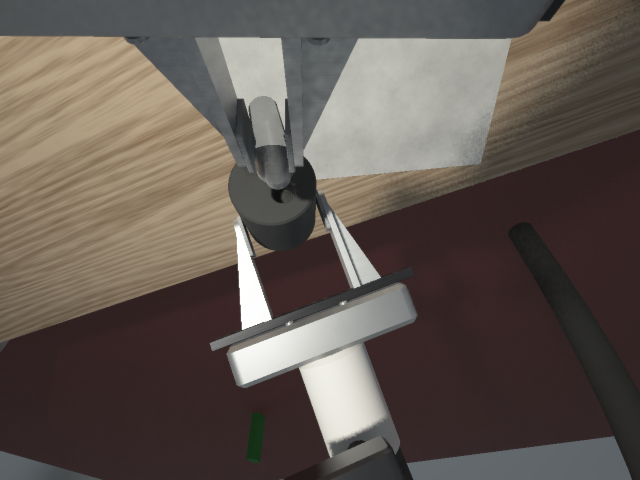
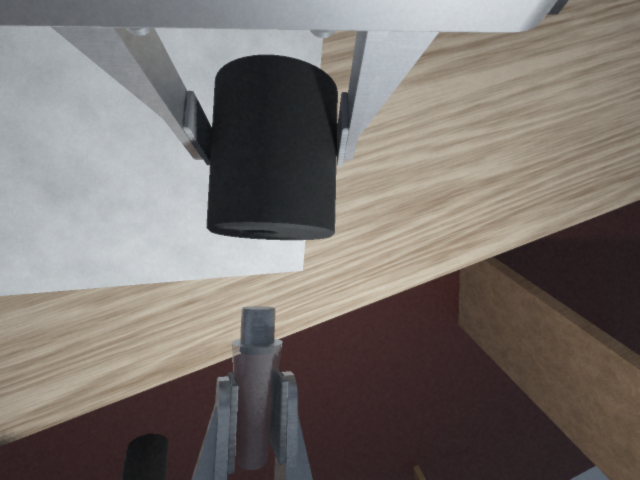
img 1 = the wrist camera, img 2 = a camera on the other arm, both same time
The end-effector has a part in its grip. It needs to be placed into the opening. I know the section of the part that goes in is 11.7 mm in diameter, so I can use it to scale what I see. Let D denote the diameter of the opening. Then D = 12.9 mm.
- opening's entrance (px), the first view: (282, 191)
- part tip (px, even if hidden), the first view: (278, 178)
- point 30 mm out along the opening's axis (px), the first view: (277, 165)
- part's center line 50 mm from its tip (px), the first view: (263, 110)
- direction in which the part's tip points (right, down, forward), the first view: [-0.02, 0.27, 0.96]
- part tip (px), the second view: (258, 307)
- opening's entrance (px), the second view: (259, 232)
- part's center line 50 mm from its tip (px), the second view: (252, 458)
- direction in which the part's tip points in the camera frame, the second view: [0.02, -1.00, 0.10]
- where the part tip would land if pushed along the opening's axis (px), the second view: (262, 230)
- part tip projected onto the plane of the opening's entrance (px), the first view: (282, 200)
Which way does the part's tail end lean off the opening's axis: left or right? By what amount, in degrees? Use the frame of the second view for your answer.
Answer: 0 degrees
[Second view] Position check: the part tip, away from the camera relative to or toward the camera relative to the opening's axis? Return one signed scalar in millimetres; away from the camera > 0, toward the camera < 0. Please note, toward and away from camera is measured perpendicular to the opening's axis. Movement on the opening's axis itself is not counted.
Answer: -5.2
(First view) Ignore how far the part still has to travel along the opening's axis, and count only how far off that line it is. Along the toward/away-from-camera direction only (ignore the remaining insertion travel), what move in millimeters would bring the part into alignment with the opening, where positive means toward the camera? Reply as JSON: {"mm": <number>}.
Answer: {"mm": -5.2}
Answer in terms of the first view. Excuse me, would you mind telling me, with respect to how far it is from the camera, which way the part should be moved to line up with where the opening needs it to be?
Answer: Farther from the camera
